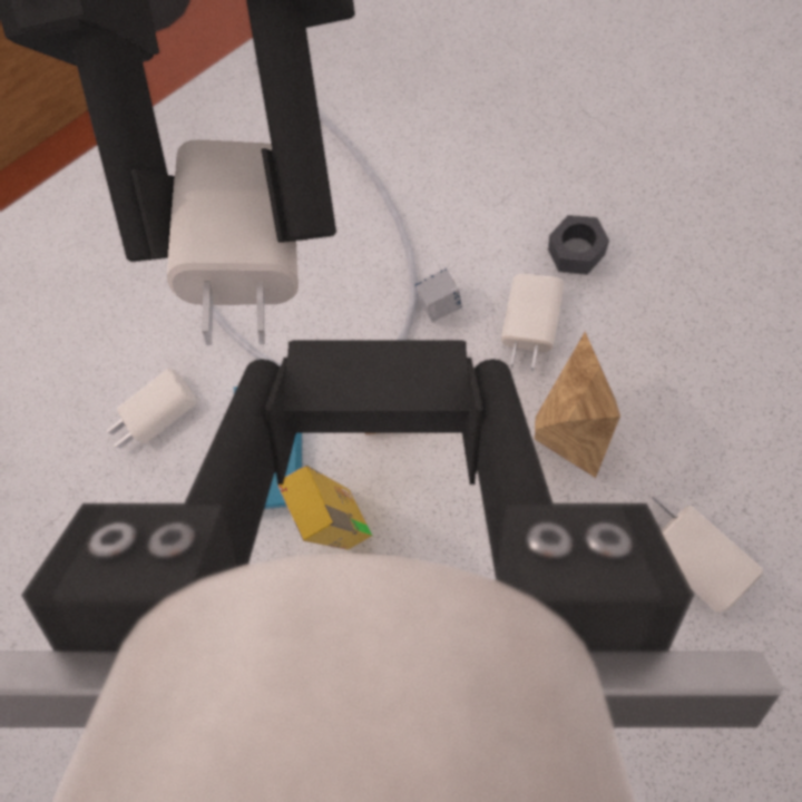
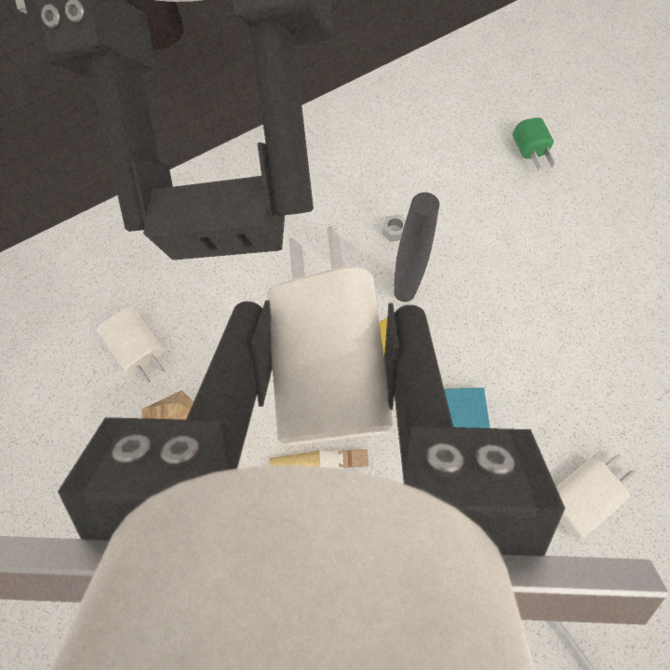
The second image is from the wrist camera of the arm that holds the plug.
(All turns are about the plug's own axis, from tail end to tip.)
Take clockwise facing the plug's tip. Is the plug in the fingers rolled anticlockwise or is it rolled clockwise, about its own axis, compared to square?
clockwise

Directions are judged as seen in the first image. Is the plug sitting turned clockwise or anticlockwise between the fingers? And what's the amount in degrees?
clockwise, 21°

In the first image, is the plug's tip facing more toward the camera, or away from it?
toward
